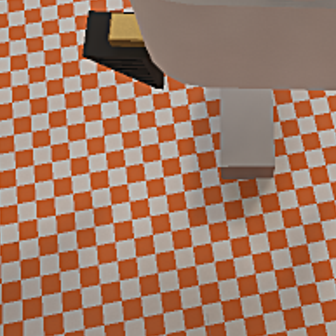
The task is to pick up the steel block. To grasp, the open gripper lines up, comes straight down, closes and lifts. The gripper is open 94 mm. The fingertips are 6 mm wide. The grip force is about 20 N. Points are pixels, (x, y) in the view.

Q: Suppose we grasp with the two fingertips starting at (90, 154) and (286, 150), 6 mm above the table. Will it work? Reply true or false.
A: true
